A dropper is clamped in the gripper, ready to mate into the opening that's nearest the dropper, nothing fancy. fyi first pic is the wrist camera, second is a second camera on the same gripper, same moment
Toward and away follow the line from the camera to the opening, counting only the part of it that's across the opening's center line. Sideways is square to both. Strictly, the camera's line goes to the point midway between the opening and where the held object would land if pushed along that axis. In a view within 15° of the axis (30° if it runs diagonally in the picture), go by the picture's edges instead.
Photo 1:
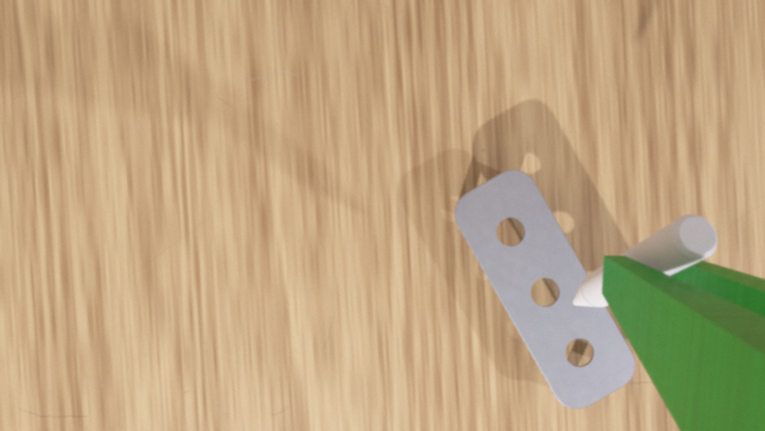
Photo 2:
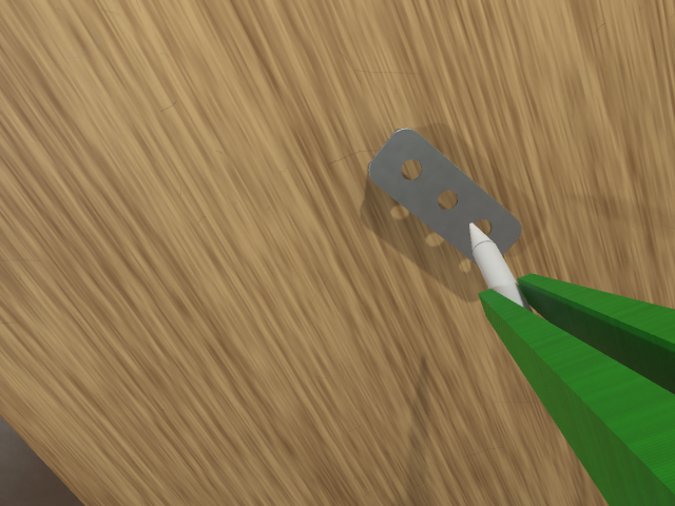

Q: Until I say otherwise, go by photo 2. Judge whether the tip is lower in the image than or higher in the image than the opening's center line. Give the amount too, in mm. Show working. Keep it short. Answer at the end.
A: Tip at (471, 224), opening at (447, 200)
Gap along the axis ≈ 36.2 mm
Pushed straight in, it lands at (447, 204)
Its miss has a component of 4.1 px toward the bottom of the picture
Scale that way ≈ 1.91 px/mm
Offset = 4.1 / 1.91 = 2.1 mm
=> 2.1 mm lower
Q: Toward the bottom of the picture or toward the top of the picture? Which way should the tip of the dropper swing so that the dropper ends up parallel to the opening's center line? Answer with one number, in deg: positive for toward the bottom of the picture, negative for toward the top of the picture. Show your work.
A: Tip at (471, 224)
30 mm back along its center line: (495, 271)
If it were straight, that would be at (498, 247)
The difference has a component of 26.2 px toward the bottom of the picture
At about 2.46 px/mm, that's 26.2 / 2.46 = 10.7 mm
Its tail end leans asin(10.7 / 30) = 21° that way, so its tip points toward the top of the picture
=> 21
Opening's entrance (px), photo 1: (545, 292)
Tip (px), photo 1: (575, 302)
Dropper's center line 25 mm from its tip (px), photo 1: (609, 283)
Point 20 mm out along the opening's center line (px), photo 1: (559, 300)
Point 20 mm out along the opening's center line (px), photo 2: (460, 210)
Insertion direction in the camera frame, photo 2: [-0.07, -0.35, 0.94]
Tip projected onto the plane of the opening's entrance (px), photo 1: (548, 287)
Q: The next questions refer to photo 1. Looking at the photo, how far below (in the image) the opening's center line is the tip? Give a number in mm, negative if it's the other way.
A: -2.2
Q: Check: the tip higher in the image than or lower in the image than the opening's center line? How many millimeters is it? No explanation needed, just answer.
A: 2.2 mm higher
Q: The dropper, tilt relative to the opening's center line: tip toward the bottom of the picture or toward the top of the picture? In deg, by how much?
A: 20 degrees down
